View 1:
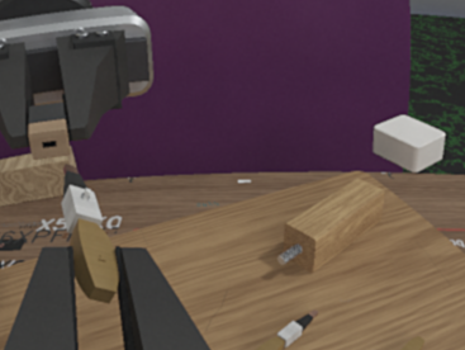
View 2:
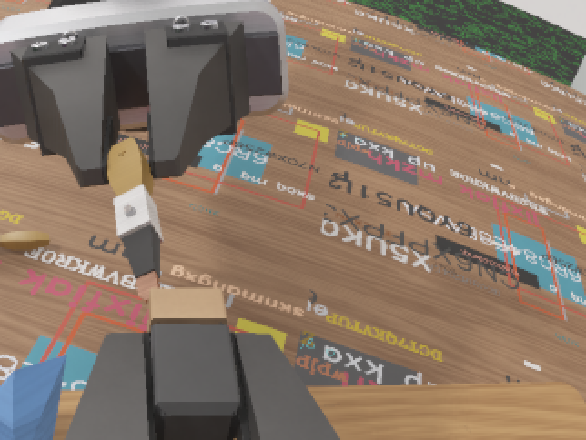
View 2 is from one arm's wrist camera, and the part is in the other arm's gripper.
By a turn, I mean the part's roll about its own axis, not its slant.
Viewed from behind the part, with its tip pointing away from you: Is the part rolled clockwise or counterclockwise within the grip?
Clockwise
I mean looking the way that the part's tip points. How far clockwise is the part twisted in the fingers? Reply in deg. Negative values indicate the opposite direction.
+20
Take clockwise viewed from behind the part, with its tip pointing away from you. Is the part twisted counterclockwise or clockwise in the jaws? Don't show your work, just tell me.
Clockwise
